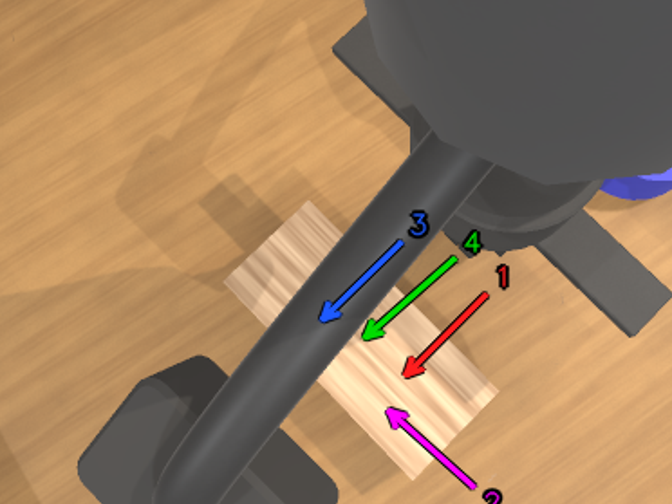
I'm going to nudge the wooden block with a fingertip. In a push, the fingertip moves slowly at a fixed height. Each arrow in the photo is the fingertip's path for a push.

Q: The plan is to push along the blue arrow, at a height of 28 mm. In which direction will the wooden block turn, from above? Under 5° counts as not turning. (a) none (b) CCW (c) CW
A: b
